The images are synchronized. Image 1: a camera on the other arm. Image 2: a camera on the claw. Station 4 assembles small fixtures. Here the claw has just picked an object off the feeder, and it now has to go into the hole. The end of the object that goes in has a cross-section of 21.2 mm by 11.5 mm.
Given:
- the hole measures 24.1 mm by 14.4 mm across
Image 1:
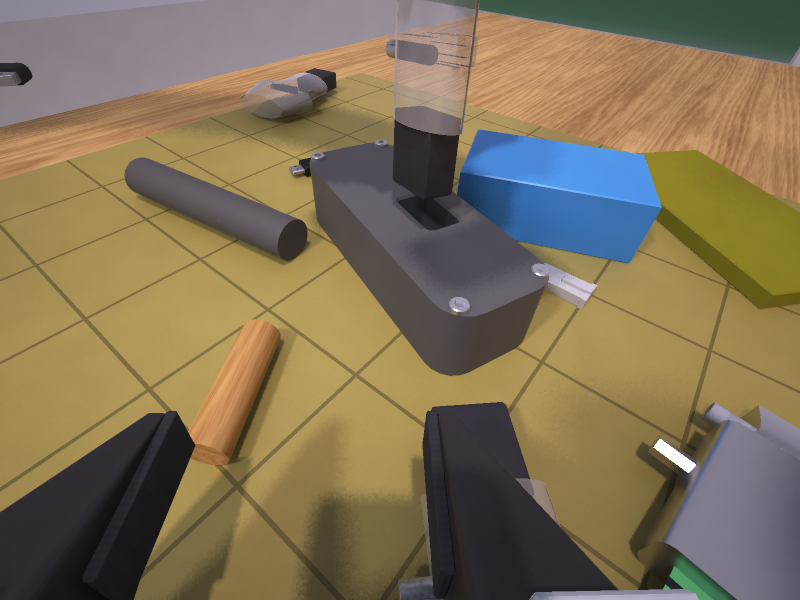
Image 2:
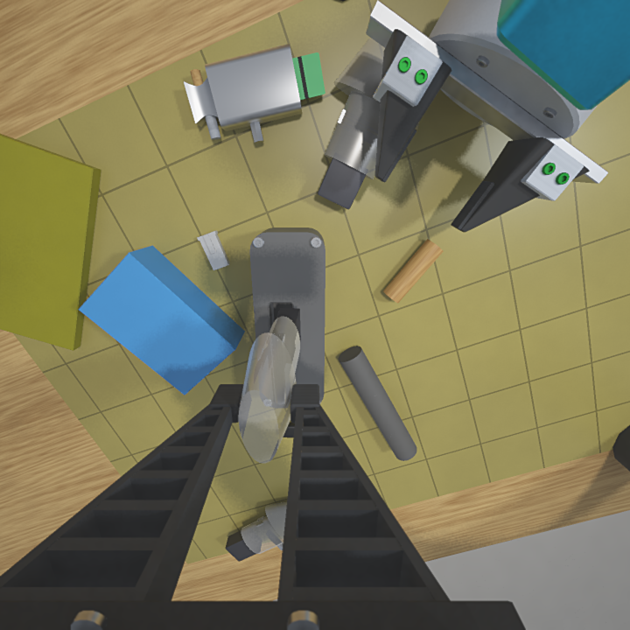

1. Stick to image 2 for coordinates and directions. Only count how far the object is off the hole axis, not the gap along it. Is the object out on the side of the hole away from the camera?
No

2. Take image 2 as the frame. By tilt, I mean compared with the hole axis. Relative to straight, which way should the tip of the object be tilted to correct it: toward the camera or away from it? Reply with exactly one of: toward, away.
away

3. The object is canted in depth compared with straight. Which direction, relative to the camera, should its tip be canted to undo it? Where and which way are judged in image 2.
Away from the camera

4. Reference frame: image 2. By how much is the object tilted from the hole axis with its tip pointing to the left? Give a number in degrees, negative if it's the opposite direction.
-3

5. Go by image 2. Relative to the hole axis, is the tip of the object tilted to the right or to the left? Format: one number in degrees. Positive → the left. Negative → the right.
-3
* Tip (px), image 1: (421, 187)
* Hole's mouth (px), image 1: (428, 209)
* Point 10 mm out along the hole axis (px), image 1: (430, 185)
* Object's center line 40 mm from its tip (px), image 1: (431, 54)
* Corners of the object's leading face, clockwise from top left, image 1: (393, 180), (418, 176), (450, 195), (424, 200)
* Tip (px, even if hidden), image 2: (290, 323)
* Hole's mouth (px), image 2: (281, 321)
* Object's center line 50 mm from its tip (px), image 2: (274, 377)
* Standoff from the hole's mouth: 12.8 mm
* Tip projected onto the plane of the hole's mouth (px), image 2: (292, 316)
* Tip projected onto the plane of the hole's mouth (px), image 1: (418, 218)

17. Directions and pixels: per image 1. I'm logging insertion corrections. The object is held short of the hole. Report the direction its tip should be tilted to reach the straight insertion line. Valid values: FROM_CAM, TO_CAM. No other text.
FROM_CAM

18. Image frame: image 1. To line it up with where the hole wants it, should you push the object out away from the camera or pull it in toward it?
Push out

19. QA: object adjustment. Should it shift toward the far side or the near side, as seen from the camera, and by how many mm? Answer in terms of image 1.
Far side, 7.2 mm
